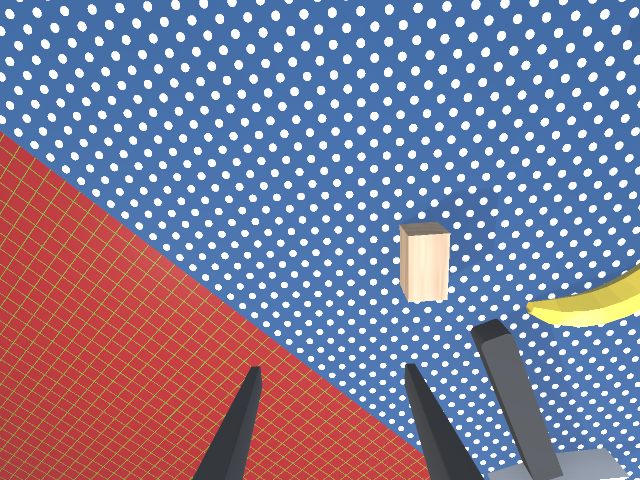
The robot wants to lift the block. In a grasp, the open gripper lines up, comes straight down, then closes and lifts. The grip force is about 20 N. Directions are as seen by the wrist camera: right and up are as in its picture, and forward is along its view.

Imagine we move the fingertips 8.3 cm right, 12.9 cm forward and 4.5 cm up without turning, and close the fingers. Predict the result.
It's held firmly, and lifts cleanly.
